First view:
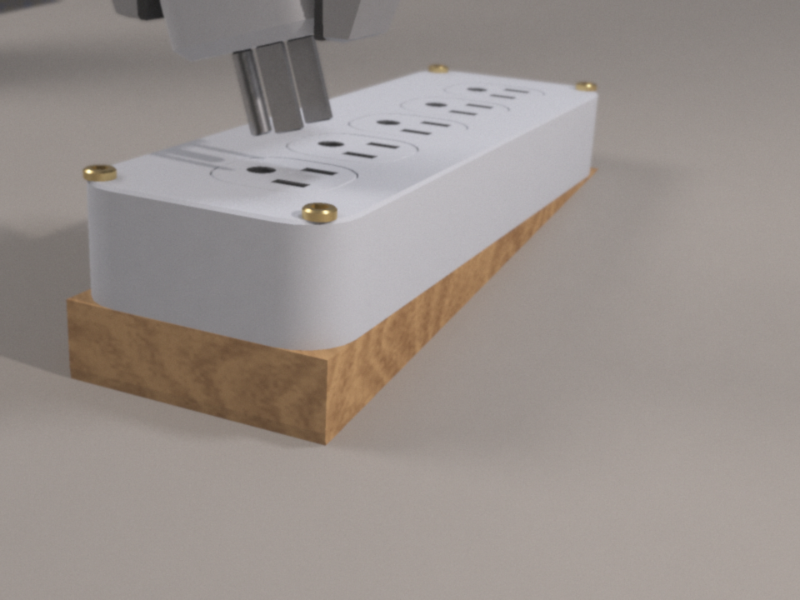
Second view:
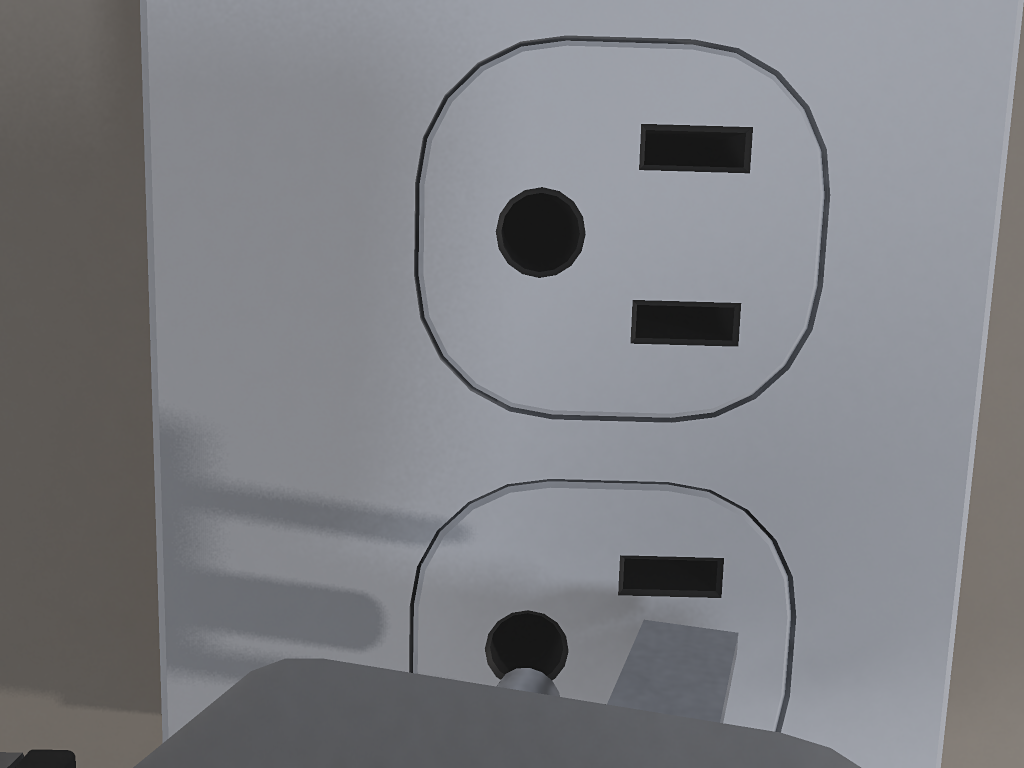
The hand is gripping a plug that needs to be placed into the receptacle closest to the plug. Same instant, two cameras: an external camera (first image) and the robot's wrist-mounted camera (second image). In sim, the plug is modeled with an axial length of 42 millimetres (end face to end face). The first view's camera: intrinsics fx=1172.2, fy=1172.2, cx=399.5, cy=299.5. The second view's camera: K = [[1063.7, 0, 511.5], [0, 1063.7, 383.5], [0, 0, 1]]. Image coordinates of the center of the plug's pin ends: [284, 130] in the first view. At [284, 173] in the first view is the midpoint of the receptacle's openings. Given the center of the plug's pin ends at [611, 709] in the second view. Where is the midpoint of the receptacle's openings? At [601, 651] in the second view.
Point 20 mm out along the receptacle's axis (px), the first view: [286, 81]
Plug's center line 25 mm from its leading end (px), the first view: [257, 13]
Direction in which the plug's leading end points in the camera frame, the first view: [0.21, 0.95, 0.22]
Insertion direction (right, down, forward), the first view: [-0.05, 0.94, 0.34]
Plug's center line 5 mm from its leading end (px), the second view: [596, 744]
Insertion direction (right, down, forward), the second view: [0.00, -0.18, 0.98]
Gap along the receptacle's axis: 9.6 mm
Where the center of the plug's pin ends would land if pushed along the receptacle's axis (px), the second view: [599, 651]
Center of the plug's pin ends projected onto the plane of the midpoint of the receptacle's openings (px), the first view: [284, 173]

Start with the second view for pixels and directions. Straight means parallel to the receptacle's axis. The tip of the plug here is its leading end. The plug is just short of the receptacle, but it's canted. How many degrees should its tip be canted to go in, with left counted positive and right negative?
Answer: +16°

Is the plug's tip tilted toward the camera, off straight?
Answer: No.

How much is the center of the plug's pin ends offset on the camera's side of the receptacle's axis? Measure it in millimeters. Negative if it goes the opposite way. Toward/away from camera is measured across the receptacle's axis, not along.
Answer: 0.0
